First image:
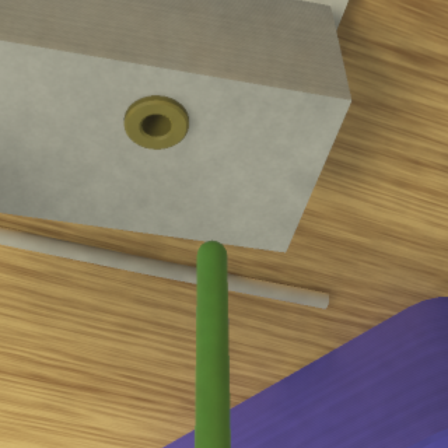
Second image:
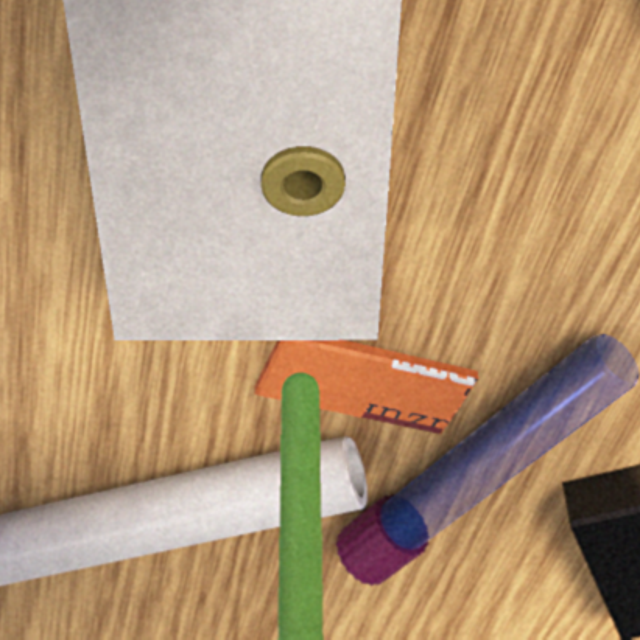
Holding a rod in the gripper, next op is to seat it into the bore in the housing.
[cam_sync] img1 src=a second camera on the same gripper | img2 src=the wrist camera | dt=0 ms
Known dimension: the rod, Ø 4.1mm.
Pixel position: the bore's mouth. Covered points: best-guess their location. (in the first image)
(156, 127)
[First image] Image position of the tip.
(212, 244)
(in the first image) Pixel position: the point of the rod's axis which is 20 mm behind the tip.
(212, 366)
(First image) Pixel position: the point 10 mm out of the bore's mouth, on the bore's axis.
(156, 172)
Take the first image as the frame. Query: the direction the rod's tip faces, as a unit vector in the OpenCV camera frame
[0.00, -0.68, 0.74]
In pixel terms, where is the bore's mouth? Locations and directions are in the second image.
(303, 187)
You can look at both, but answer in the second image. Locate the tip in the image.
(300, 377)
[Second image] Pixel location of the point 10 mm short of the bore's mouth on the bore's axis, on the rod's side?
(303, 246)
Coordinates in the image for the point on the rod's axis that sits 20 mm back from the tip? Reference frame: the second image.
(300, 531)
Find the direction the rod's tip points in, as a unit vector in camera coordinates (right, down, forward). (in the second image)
[0.00, -0.68, 0.74]
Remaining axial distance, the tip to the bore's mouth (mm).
22 mm
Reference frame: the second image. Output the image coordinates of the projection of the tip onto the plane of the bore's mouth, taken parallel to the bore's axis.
(299, 237)
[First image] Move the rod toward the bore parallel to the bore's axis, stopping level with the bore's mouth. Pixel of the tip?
(206, 137)
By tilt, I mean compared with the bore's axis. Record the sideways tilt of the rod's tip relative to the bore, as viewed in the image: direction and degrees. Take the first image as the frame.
Right, 2°
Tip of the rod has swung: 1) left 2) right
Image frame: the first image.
2
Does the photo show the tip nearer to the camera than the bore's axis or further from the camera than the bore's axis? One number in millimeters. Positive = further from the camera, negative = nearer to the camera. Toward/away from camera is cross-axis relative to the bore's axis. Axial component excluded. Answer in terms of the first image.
2
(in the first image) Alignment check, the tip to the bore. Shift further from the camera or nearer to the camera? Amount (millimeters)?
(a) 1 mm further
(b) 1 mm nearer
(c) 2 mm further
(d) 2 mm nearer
d
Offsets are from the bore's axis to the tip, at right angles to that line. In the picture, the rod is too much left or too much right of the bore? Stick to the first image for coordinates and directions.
Too much right
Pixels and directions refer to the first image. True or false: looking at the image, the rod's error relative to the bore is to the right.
True
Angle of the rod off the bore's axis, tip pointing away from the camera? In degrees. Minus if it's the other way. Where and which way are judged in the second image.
2
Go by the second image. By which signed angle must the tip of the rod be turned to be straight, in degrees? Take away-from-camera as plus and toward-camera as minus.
-2°
